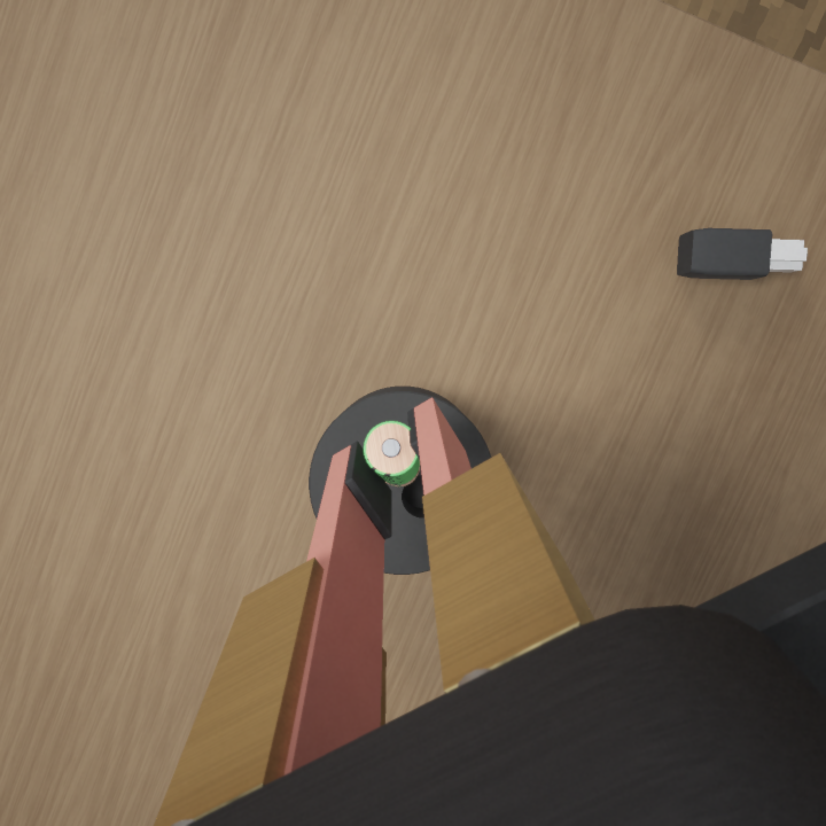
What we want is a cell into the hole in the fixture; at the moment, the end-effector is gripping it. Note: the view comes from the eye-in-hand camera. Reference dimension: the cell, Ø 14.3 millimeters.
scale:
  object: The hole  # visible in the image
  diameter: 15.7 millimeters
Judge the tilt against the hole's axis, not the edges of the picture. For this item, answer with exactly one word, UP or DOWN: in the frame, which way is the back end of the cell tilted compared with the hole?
UP

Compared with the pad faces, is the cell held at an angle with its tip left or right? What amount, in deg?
Left, 11.6°

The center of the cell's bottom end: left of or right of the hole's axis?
Left

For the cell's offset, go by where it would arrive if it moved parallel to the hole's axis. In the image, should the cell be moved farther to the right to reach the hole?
Yes

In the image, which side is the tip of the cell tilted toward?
Right

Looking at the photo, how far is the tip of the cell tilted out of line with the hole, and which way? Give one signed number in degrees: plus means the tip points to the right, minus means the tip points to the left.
1.6°

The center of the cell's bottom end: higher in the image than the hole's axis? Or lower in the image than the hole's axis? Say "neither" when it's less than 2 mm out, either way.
Higher

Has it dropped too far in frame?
No
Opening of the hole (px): x=423, y=496
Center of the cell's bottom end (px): x=398, y=465
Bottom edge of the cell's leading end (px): x=398, y=486
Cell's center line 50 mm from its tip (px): x=391, y=448
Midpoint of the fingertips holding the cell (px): x=399, y=452
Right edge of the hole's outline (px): x=445, y=496
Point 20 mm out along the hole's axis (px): x=425, y=510
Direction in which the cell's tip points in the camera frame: [0.02, 0.18, 0.98]

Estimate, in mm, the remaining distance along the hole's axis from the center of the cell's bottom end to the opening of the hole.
Unclear when looking along the axis: probably 0 to 14 mm. A side view would settle it.
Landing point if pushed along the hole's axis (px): x=399, y=460
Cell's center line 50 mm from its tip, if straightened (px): x=396, y=500
